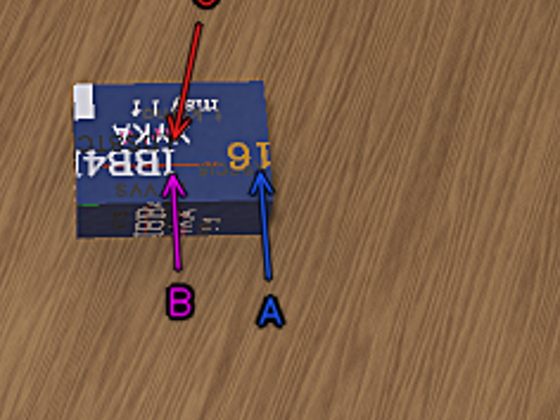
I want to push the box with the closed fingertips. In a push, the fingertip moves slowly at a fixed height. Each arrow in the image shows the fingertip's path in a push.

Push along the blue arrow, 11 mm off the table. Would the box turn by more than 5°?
Yes

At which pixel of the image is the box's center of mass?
[169, 159]

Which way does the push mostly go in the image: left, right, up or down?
up

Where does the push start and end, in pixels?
From [268, 277] to [260, 173]
